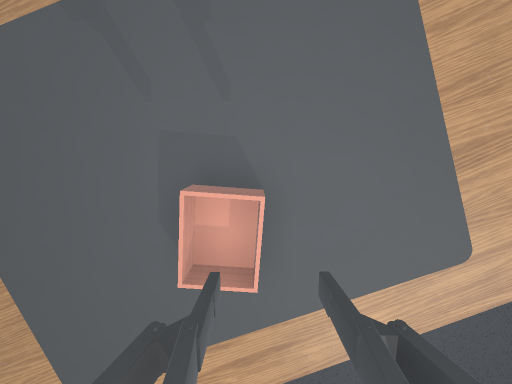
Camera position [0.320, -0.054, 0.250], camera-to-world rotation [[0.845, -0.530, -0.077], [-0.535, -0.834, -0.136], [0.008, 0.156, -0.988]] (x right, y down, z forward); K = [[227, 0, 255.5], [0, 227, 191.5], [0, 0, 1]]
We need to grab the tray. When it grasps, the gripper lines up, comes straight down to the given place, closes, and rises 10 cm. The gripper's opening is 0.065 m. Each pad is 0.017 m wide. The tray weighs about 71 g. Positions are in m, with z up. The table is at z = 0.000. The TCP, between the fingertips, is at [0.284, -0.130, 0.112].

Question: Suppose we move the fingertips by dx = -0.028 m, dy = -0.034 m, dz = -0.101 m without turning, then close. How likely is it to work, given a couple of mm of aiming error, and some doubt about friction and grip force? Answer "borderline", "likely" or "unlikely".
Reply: unlikely
